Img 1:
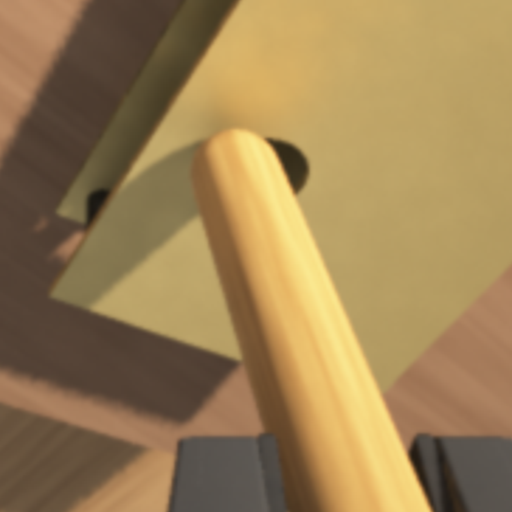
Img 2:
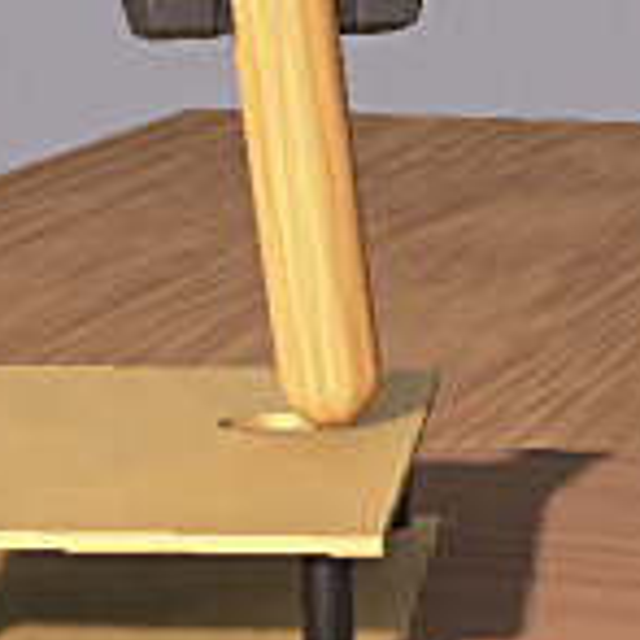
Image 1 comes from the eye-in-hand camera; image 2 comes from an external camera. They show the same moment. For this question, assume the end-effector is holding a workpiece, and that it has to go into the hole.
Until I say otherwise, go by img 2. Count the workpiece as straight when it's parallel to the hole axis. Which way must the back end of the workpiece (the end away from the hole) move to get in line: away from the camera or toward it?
Away from the camera
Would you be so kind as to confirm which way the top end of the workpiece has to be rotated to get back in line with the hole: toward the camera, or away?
Away
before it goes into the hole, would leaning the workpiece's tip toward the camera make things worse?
no
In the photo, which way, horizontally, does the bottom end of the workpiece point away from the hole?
Right
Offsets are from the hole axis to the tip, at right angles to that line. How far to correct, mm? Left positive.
6.7 mm
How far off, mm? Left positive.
-6.7 mm
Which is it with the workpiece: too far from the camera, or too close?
Too close to the camera, 2.6 mm.
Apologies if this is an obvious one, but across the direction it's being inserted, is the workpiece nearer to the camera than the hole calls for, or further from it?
nearer
